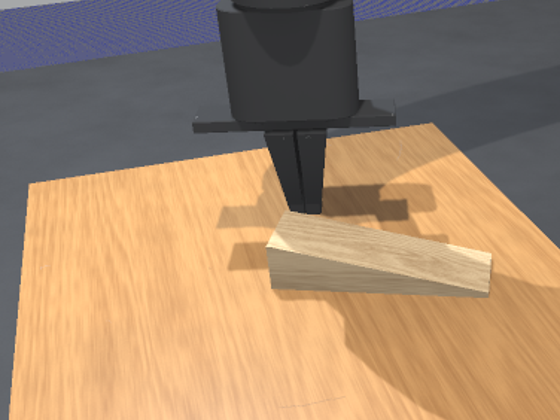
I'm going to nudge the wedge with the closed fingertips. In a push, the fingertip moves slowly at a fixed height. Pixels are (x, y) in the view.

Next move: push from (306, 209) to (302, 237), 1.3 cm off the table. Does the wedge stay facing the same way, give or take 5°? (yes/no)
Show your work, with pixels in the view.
In the view, it goes mostly down.
The center of mass is at (356, 258). Projected to the push's height, it's at (355, 249).
The push's line passes left of the center of mass.
Pushing down, left of the center of mass, turns it counterclockwise.
Answer: no
